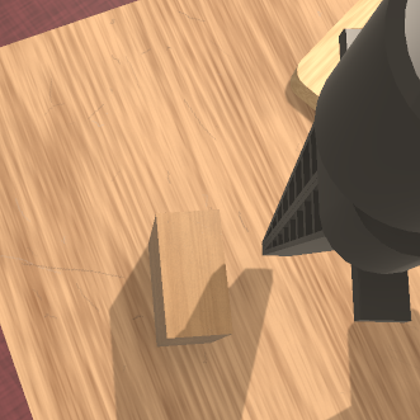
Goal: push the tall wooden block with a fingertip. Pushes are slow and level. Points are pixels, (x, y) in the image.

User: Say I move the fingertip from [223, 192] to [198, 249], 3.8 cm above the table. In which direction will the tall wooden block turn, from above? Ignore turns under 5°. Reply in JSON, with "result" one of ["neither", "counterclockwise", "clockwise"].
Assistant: {"result": "neither"}
